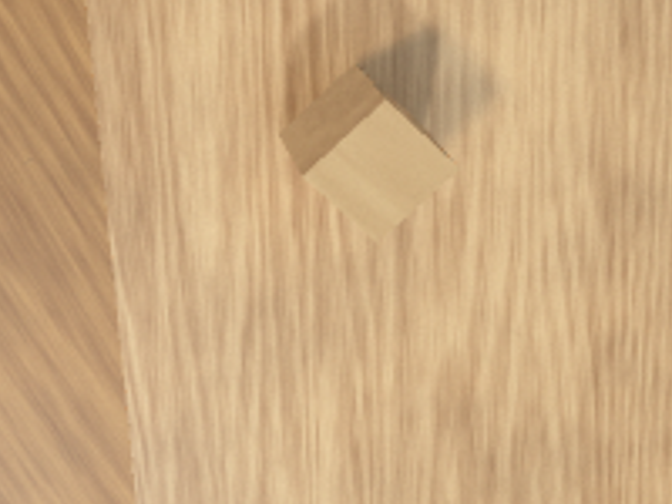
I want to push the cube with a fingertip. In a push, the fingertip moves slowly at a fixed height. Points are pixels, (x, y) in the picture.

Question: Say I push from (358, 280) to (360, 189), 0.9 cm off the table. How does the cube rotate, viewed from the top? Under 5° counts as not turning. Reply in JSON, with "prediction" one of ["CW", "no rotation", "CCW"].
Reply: {"prediction": "no rotation"}
